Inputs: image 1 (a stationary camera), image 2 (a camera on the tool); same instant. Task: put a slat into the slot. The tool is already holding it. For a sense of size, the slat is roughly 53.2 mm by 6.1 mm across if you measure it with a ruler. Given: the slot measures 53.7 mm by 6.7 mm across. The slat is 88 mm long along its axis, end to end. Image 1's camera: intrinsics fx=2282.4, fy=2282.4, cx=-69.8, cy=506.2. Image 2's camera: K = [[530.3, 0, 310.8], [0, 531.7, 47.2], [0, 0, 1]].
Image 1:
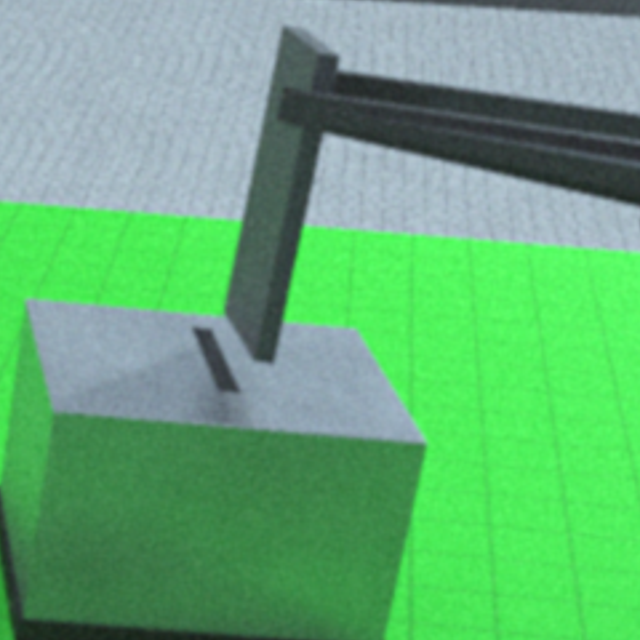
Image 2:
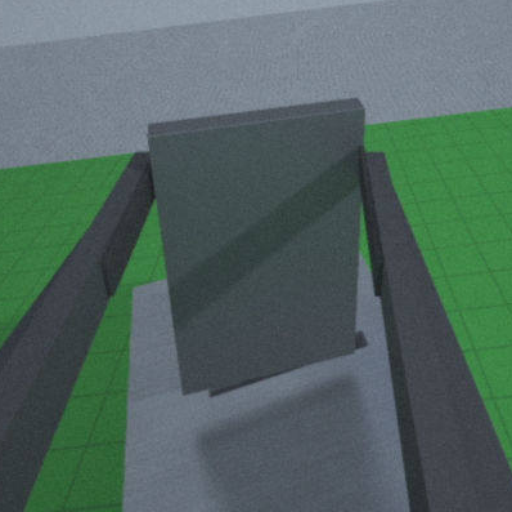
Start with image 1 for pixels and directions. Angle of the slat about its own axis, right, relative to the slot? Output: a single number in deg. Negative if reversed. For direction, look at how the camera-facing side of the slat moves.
-1
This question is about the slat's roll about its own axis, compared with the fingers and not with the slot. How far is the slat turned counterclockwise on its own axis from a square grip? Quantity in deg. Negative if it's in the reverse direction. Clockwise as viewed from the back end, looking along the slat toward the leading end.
15
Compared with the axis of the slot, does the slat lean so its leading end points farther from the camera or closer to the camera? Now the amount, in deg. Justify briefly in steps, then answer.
If it were straight, the slat would be seen about 71° from end-on
It's seen about 76° from end-on
Its back end leans 76 - 71 = 5° farther from the camera, so its leading end points closer to the camera
Answer: closer, 5°
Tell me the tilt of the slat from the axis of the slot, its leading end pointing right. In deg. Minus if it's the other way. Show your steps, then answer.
Leading end at [247, 337]
50 mm back along its center line: [282, 171]
If it were straight, that would be at [277, 174]
The difference has a component of 5.0 px right
At about 3.51 px/mm, that's 5.0 / 3.51 = 1.4 mm
Its back end leans asin(1.4 / 50) = 2° that way, so its leading end points left
Answer: -2
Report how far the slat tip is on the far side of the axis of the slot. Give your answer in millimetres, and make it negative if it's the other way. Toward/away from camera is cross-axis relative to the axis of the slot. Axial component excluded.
-5.0
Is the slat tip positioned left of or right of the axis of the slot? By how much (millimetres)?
right, 8.4 mm
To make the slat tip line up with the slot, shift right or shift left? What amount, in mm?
left, 8.4 mm
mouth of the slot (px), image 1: [215, 358]
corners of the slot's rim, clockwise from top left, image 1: [190, 326], [211, 328], [241, 393], [218, 391]
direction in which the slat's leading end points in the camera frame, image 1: [-0.16, 0.93, 0.33]
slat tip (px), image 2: [270, 365]
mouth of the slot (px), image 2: [289, 362]
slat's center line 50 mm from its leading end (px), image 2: [264, 237]
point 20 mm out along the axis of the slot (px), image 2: [282, 316]
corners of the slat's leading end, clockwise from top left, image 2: [181, 377], [348, 337], [354, 354], [182, 396]
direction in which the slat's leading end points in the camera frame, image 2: [0.00, 0.92, 0.38]
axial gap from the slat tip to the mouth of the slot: 10.0 mm
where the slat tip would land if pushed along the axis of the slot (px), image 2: [274, 388]
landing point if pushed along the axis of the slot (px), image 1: [242, 368]
